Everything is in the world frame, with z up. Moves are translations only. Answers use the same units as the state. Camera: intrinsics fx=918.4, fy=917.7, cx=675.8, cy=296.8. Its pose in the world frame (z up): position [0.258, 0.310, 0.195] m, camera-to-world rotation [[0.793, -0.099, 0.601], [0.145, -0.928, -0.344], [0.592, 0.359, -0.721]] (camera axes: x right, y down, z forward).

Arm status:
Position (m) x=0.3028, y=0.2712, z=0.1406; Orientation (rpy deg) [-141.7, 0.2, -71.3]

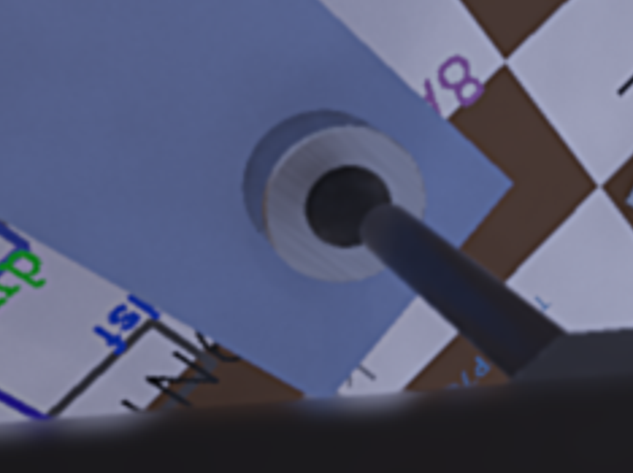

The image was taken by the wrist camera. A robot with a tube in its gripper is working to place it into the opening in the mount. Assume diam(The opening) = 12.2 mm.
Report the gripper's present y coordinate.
0.2712 m
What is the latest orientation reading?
[-141.7, 0.2, -71.3]
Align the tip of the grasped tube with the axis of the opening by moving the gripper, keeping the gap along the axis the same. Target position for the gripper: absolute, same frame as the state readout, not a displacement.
x=0.3009, y=0.2716, z=0.1406
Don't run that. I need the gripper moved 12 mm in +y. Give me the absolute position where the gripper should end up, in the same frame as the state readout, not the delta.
x=0.3028, y=0.2832, z=0.1406
